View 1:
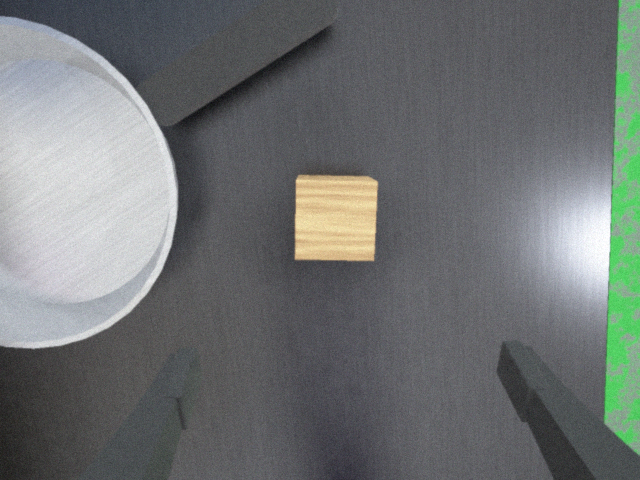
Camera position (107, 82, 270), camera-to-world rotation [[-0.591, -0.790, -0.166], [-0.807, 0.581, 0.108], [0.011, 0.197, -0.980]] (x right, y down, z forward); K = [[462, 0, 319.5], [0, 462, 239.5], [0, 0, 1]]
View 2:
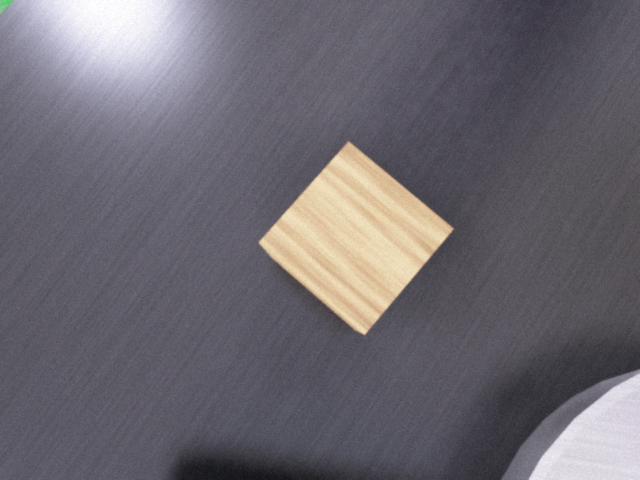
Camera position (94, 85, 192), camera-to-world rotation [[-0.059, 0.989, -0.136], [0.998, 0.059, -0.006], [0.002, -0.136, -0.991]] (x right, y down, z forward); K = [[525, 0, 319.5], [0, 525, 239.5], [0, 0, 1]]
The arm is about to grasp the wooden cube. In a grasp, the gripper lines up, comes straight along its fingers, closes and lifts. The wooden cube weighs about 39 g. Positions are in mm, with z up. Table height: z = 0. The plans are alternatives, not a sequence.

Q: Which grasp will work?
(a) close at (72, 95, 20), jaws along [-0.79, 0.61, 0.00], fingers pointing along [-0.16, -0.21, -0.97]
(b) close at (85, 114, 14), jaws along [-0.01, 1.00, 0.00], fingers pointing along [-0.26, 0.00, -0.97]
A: (a)
